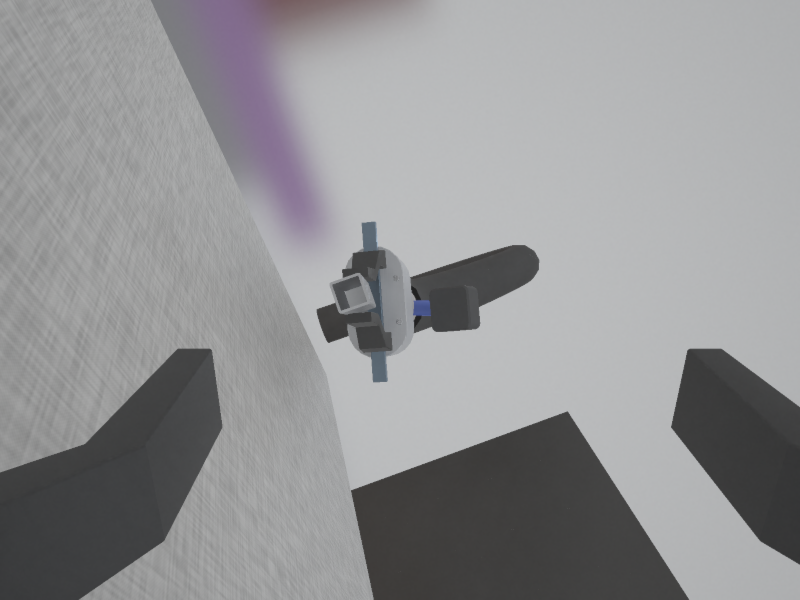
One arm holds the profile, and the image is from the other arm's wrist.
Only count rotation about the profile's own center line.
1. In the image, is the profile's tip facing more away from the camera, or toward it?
Toward
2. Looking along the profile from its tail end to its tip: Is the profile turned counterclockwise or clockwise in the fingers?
Clockwise
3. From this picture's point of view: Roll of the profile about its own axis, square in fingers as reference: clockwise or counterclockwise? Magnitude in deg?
Counterclockwise, 15°
